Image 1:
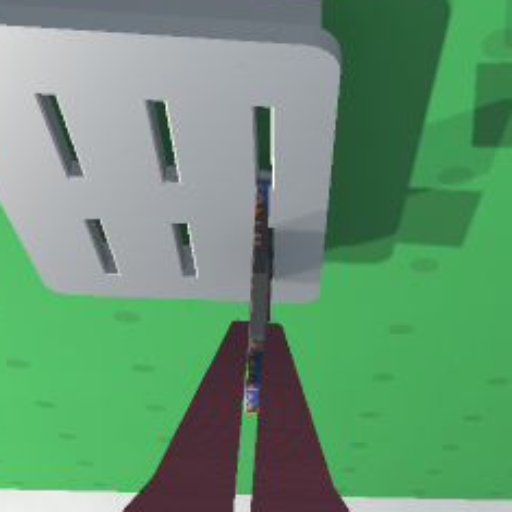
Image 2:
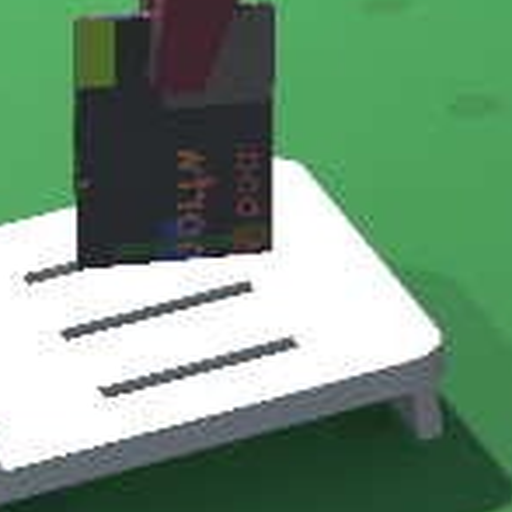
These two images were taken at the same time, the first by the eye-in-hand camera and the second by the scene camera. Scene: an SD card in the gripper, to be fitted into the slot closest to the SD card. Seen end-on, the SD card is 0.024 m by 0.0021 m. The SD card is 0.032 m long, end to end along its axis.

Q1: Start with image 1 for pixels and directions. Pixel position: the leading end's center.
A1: (260, 223)
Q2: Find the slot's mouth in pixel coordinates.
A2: (263, 151)
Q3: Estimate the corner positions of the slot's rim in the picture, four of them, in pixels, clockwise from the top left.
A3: (254, 107), (270, 108), (271, 188), (257, 187)
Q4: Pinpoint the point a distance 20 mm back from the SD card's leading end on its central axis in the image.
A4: (256, 315)
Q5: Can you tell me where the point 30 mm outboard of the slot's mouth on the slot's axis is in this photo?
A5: (255, 294)
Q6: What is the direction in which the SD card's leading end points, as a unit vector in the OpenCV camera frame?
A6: [-0.04, -0.82, 0.57]
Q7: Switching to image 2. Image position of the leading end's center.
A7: (173, 258)
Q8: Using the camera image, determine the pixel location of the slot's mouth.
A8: (200, 367)
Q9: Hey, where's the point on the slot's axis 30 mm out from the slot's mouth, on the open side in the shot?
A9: (164, 144)
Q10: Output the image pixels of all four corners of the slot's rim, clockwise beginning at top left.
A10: (101, 388), (293, 337), (300, 345), (107, 397)
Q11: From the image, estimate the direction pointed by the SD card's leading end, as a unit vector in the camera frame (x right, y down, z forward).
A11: [-0.01, 0.92, 0.40]
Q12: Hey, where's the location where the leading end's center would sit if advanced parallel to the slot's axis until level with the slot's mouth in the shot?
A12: (192, 369)
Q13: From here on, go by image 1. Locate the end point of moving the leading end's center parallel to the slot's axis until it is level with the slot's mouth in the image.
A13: (264, 154)
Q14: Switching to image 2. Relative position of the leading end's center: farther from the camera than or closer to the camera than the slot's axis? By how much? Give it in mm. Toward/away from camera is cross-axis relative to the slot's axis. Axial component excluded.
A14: 0 mm
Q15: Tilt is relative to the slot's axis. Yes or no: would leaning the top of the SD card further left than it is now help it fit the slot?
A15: yes
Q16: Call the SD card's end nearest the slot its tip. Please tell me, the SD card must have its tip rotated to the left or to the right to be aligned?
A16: To the right.
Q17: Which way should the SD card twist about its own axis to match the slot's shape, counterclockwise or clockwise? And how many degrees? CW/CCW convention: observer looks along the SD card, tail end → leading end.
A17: 3.4 degrees counterclockwise
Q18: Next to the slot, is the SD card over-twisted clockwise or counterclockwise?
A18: clockwise
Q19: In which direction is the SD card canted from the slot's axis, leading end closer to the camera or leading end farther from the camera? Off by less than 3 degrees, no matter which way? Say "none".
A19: none
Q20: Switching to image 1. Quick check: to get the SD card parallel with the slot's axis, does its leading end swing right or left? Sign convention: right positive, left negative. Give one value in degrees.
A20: 0.9
